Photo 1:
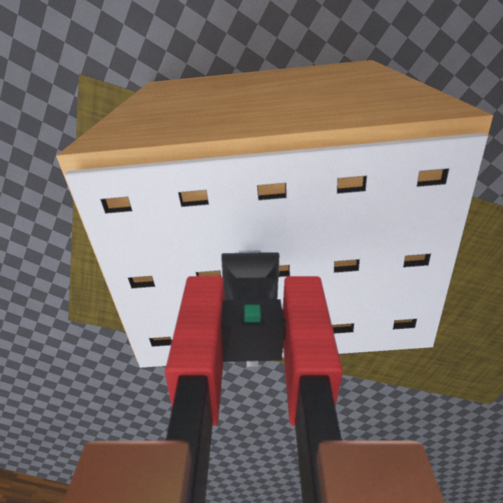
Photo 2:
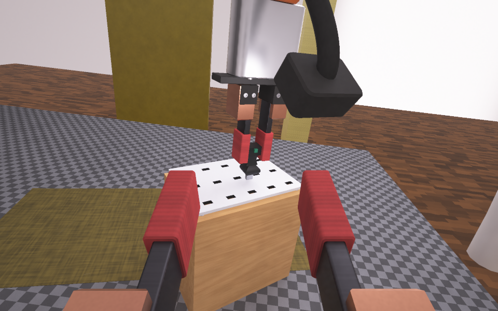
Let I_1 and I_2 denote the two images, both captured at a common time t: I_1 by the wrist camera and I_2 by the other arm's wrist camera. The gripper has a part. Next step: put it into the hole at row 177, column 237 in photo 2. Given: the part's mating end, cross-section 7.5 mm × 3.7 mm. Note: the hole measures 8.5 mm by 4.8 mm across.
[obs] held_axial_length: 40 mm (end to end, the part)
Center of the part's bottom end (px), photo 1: (249, 254)
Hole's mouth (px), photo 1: (277, 271)
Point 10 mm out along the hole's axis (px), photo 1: (279, 289)
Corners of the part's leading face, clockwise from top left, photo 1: (238, 250), (260, 249), (260, 259), (238, 259)
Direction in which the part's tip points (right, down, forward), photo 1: [-0.03, -0.54, 0.84]
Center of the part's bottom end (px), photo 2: (248, 178)
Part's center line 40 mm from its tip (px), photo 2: (252, 145)
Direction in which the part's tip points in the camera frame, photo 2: [-0.10, 0.90, 0.43]
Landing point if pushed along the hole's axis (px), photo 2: (248, 180)
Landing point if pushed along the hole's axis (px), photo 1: (249, 251)

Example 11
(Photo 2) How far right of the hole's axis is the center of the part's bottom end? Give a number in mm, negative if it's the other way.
12.6

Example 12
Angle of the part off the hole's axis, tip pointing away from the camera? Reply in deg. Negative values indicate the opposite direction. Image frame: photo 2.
1

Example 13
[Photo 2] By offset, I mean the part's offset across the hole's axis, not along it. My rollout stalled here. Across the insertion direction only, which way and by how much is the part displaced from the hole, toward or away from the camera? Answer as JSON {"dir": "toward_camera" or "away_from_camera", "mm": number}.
{"dir": "toward_camera", "mm": 2.9}

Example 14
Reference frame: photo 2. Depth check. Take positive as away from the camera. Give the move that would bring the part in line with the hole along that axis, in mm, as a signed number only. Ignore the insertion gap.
+2.9

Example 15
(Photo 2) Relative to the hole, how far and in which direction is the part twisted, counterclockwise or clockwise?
It's twisted 5° clockwise.
